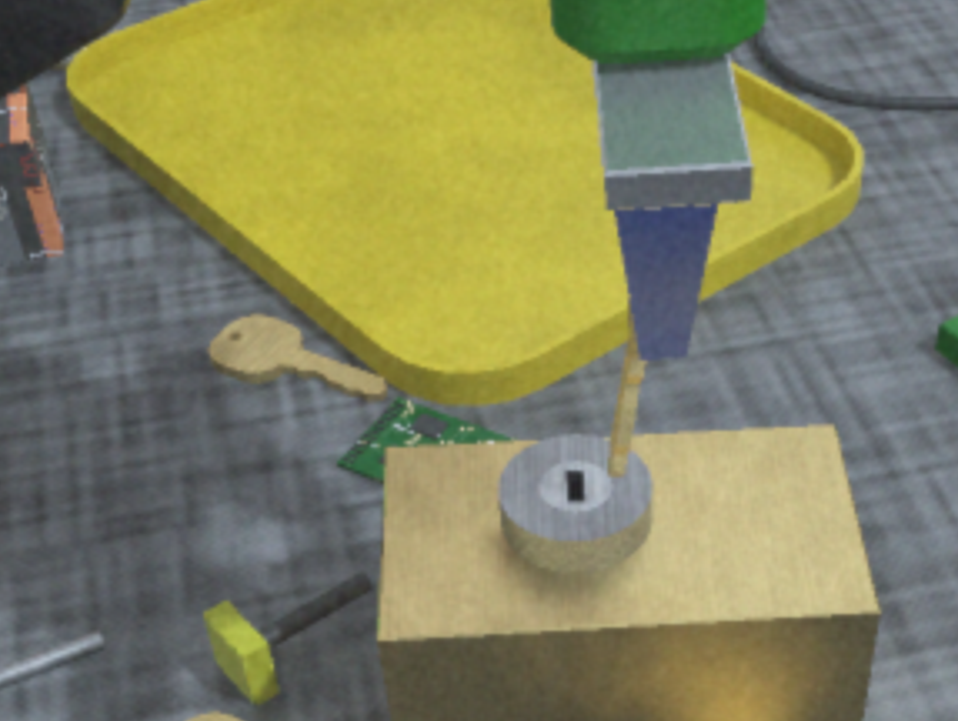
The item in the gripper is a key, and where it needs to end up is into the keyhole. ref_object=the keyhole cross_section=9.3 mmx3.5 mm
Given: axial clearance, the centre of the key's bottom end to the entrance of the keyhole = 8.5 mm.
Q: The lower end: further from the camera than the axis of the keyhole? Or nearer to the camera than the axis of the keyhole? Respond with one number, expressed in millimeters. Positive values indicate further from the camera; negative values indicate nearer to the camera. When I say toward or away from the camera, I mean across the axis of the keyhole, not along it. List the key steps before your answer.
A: Lower end at [614, 473], keyhole at [575, 486]
Gap along the axis ≈ 8.5 mm
Pushed straight in, it lands at [615, 504]
Its miss has a component of 19.7 px nearer to the camera
Scale that way ≈ 3.51 px/mm
Offset = 19.7 / 3.51 = 5.6 mm
Answer: -5.6
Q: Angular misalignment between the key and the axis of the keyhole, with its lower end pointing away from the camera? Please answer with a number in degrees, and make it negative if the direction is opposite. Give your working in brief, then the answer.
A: Lower end at [614, 473]
20 mm back along its center line: [631, 385]
If it were straight, that would be at [613, 394]
The difference has a component of 10.0 px further from the camera
At about 3.51 px/mm, that's 10.0 / 3.51 = 2.8 mm
Its upper end leans asin(2.8 / 20) = 8° that way, so its lower end points nearer to the camera
Answer: -8
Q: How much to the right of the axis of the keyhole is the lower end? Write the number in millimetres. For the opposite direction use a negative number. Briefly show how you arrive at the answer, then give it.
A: Lower end at [614, 473], keyhole at [575, 486]
Gap along the axis ≈ 8.5 mm
Pushed straight in, it lands at [615, 504]
Its miss has a component of 39.3 px to the right
Scale that way ≈ 5.05 px/mm
Offset = 39.3 / 5.05 = 7.8 mm
Answer: 7.8
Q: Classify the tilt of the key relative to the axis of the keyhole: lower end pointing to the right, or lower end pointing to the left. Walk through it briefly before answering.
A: Lower end at [614, 473]
20 mm back along its center line: [631, 385]
If it were straight, that would be at [613, 394]
The difference has a component of 17.6 px to the right
At about 5.4 px/mm, that's 17.6 / 5.4 = 3.3 mm
Its upper end leans asin(3.3 / 20) = 9° that way, so its lower end points to the left
Answer: left
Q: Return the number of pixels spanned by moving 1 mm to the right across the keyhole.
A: 5.0
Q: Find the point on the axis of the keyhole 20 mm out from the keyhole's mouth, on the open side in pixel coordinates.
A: [572, 410]
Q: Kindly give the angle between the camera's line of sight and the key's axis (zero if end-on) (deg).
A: 56
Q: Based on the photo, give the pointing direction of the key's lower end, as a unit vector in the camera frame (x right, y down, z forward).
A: [-0.16, 0.78, 0.61]
